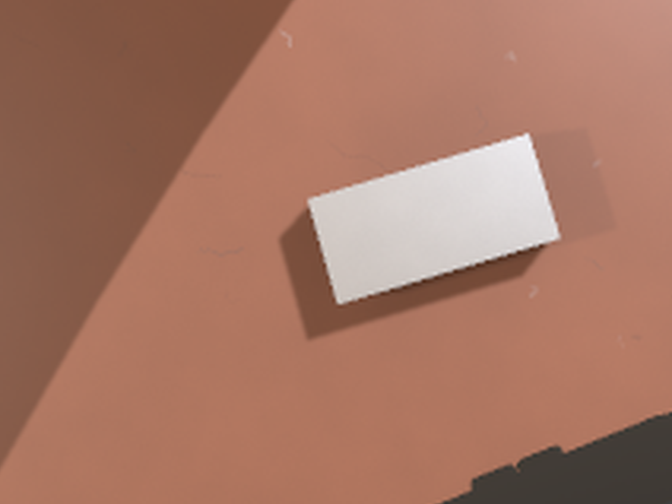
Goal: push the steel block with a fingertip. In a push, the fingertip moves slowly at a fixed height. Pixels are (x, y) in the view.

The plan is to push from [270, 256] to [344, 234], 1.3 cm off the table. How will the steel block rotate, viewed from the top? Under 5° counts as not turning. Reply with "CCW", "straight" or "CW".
straight
